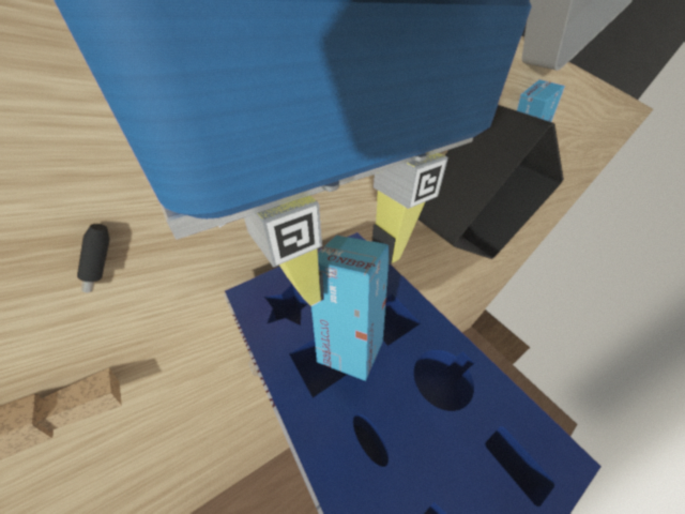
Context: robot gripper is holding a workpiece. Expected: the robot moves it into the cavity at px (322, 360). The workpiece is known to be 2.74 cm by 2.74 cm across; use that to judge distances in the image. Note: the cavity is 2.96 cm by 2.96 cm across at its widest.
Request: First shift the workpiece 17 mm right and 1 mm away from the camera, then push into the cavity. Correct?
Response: Not yet. That move goes the wrong way. Swing the workpiece's tail end 2 degrees right and 16 degrees towards the camera, pivoting on its tip. Turn it 32 degrees clockwise, as seen from its tail end. Move the workpiece 17 mm left and 1 mm away from the camera. Then slide it straight in.
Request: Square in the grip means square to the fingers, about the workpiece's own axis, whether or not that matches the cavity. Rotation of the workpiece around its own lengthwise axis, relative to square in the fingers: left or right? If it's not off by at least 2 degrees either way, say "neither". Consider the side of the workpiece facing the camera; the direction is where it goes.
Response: Right
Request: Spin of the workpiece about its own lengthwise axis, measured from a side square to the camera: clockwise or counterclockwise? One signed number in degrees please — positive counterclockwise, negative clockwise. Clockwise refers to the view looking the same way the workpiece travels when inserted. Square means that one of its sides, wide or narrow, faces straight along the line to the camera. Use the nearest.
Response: -24
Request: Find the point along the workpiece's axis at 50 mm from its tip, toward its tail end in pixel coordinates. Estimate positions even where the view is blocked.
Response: (350, 277)
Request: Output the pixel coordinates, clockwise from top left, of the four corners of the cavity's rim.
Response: (288, 353), (330, 329), (356, 368), (312, 398)
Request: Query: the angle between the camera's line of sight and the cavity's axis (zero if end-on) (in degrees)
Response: 22 degrees
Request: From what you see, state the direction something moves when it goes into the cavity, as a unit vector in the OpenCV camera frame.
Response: [-0.02, 0.69, 0.73]
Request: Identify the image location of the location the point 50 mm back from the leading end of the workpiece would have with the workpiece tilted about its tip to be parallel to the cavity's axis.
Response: (356, 300)
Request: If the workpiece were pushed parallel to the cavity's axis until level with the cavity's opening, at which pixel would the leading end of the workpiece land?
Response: (350, 362)
